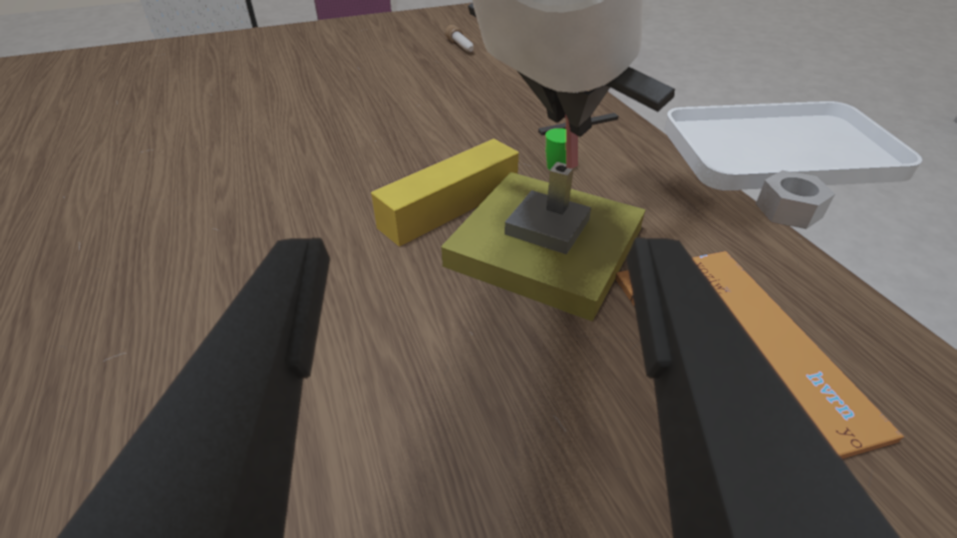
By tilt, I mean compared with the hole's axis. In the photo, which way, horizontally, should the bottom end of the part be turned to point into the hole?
Left

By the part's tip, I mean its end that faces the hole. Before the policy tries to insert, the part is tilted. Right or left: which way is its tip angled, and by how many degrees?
Right, 7.3 degrees

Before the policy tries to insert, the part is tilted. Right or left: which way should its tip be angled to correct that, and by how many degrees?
Left, 7.3 degrees

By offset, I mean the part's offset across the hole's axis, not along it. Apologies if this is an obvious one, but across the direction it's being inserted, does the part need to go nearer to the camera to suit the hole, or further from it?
further

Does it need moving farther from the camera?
Yes.

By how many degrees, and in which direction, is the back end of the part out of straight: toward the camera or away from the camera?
9.9°, away from the camera

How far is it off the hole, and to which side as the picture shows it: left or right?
6 mm to the right

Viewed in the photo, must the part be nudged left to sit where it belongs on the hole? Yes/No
Yes
